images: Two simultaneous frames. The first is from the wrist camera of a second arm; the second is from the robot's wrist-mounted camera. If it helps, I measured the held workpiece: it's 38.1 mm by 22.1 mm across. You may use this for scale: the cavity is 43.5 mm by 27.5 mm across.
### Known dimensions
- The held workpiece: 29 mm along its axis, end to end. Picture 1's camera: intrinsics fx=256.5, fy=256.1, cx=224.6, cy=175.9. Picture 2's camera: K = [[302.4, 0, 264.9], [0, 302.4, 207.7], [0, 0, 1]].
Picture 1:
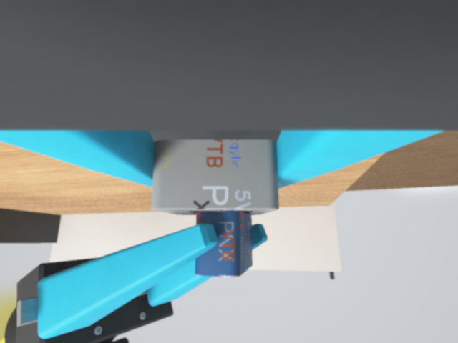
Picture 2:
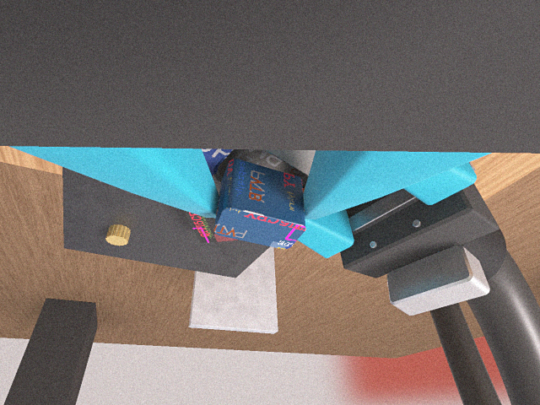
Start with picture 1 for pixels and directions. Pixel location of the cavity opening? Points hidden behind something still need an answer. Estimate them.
(221, 212)
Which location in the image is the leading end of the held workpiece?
(226, 212)
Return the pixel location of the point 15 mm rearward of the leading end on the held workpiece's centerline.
(226, 241)
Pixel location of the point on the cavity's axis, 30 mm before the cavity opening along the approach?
(221, 270)
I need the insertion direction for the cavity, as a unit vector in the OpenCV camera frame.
[0.00, -0.98, 0.18]
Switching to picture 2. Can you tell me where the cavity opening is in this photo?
(264, 179)
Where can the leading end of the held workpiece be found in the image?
(261, 182)
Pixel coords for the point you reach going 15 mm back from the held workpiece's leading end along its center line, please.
(260, 205)
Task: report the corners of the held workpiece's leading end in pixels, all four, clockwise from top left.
(230, 156), (305, 178), (286, 204), (219, 186)
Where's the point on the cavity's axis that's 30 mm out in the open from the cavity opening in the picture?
(262, 228)
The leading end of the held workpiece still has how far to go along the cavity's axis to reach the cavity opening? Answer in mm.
0 mm
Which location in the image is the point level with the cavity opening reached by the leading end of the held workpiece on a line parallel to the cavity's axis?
(261, 182)
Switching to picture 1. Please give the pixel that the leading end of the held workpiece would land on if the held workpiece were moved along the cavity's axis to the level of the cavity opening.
(226, 212)
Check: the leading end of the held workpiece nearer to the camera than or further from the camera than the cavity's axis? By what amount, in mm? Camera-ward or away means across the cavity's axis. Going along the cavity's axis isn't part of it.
0 mm
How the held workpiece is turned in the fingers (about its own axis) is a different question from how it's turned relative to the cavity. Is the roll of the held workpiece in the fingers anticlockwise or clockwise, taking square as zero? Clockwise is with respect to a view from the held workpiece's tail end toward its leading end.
Clockwise
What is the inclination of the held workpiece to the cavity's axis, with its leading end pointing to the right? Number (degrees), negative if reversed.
0
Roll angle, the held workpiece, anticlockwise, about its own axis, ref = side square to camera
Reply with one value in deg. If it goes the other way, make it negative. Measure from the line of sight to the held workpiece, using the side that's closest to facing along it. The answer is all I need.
16
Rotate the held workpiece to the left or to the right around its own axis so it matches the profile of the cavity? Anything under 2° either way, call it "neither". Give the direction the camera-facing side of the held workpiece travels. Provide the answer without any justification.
Right
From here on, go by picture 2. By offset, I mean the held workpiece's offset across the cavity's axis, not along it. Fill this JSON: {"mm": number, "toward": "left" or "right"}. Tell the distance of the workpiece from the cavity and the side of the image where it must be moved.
{"mm": 1, "toward": "right"}
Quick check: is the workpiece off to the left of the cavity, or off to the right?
It's off to the left.
